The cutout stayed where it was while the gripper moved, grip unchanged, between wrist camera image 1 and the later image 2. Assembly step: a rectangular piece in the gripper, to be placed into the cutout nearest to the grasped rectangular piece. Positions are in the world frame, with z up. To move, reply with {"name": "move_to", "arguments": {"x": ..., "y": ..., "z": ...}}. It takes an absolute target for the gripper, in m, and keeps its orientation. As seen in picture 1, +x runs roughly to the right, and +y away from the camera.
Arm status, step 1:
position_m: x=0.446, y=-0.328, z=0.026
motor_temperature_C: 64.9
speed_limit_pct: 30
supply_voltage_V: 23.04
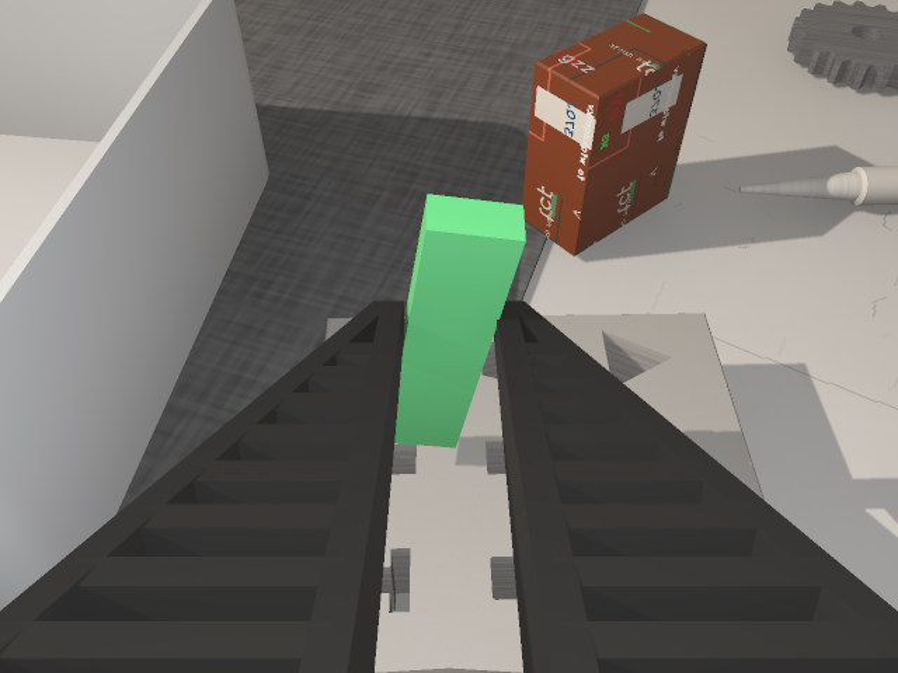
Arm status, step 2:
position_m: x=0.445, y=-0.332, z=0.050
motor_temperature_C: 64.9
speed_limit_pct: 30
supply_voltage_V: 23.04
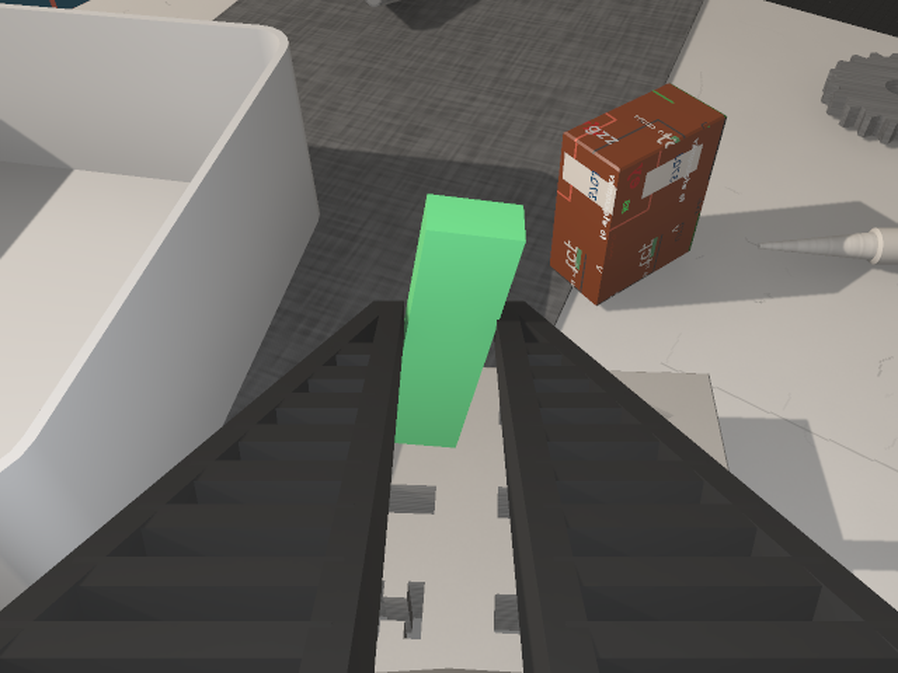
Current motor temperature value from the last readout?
64.9 C
